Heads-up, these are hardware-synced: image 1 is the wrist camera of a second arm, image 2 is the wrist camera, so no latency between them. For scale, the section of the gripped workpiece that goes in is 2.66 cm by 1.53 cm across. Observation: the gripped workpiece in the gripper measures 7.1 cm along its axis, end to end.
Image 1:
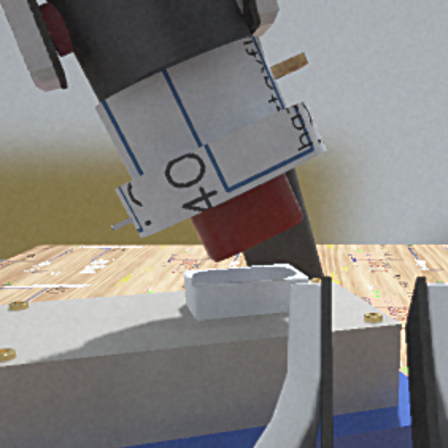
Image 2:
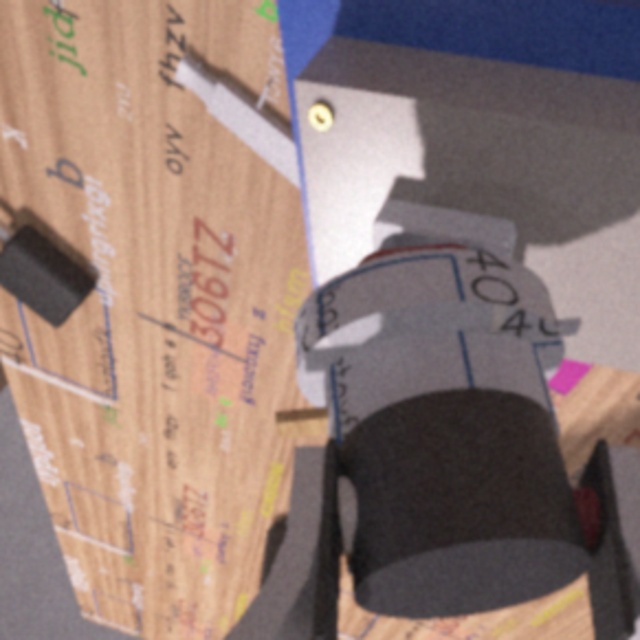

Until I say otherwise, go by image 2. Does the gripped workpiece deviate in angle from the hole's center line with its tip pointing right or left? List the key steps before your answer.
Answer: Tip at (415, 275)
50 mm back along its center line: (452, 477)
If it were straight, that would be at (341, 448)
The difference has a component of 115.0 px right
At about 5.72 px/mm, that's 115.0 / 5.72 = 20.1 mm
Its back end leans asin(20.1 / 50) = 24° that way, so its tip points left
Answer: Left
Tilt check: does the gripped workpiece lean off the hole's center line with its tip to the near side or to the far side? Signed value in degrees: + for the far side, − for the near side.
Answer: 0
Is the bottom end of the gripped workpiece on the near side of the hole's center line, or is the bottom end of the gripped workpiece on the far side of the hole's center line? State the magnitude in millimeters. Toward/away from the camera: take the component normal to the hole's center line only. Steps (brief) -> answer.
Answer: Image 2: tip at (415, 275), hole at (437, 273)
Image 1: tip at (257, 240), hole at (244, 274)
Let g be the gap along the axis, d the offset away from image 2's camera, and s the offset to the right in image 2
s ≈ -4.2 mm
In image 2 it looks 2.2 mm out along the axis: 0.59 g + 0.81 d + 0.02 s = 2.2
In image 1 it looks 8.6 mm out along the axis: 0.98 g + 0.21 d + 0.02 s = 8.6
Solving: g = 9.8 mm, d = -4.3 mm
Answer: 4.3 mm to the near side
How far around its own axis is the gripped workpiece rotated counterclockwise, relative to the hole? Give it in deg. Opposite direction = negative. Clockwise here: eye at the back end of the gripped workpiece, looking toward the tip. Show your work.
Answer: Across its tip, its midline runs from (356, 280) to (474, 270)
Matched to the hole, that would run from (356, 279) to (474, 270)
So it's rolled about 0°
Answer: 0
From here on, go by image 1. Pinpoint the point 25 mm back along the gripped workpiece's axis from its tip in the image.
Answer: (213, 147)
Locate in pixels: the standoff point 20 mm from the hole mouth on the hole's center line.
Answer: (241, 198)
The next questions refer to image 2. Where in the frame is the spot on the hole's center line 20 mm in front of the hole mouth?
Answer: (415, 329)
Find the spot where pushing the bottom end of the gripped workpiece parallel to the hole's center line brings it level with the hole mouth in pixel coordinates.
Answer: (426, 248)
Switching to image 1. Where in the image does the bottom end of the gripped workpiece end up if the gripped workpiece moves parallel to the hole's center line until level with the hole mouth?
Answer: (259, 277)
